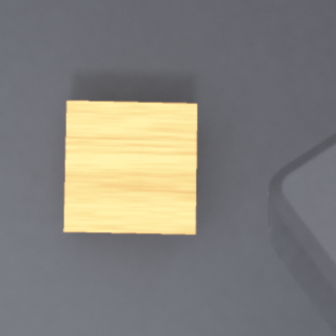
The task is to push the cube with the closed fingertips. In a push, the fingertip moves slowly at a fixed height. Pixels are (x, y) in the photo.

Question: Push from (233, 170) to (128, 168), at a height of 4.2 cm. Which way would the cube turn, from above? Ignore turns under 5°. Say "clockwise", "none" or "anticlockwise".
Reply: none
